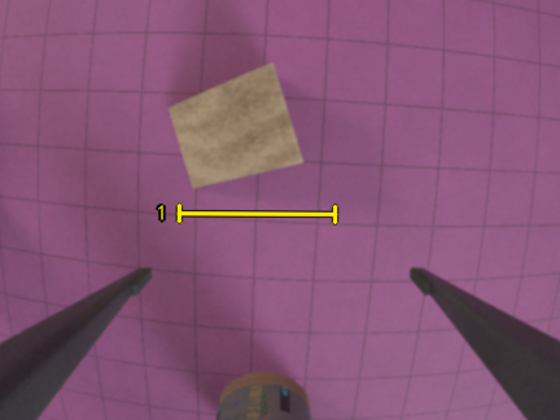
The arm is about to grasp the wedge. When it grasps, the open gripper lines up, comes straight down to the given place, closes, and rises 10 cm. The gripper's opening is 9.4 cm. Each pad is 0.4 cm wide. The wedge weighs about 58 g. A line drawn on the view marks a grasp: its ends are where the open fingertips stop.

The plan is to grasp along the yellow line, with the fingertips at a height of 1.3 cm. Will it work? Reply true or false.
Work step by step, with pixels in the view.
Open fingertips: (179, 213) and (335, 214)
Way in: clear.
Between the pads: nothing. They close 1.7 cm to the side of it.
Answer: false
